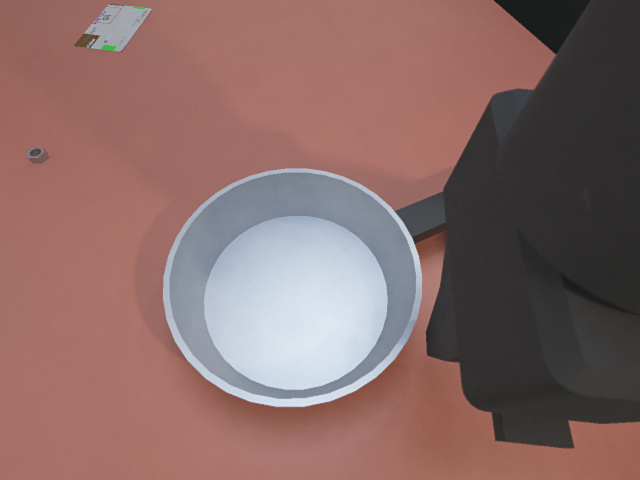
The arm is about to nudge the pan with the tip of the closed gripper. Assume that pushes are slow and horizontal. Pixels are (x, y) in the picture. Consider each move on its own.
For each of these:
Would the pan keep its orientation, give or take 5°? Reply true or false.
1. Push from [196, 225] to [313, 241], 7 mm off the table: false
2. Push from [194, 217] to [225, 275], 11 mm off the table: false
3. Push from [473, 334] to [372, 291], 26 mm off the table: true
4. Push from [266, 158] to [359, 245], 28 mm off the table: false
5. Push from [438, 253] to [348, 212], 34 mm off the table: false
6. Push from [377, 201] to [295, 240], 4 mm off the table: false
